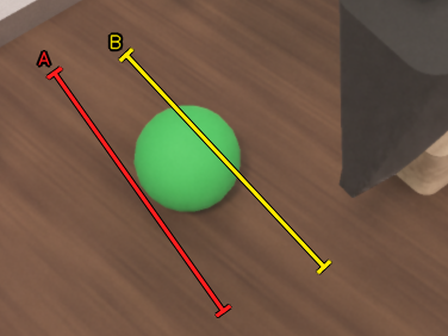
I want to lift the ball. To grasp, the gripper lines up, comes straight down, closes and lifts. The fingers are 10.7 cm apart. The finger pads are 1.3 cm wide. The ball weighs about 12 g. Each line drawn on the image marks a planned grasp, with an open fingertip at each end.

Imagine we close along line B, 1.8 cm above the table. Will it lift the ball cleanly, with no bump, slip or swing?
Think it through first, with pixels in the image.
Open fingertips: (126, 54) and (324, 266)
Way in: clear.
The fingers overlap it by 1.6 cm from their tips.
Width at the pads: 3.3 cm
Once gripped, the pads press on it about 15° from head-on.
Weight: about 12 g
Center of mass: (187, 158), 0.9 cm horizontally from the middle of where it's gripped
The pads can hold that.
Answer: Yes.
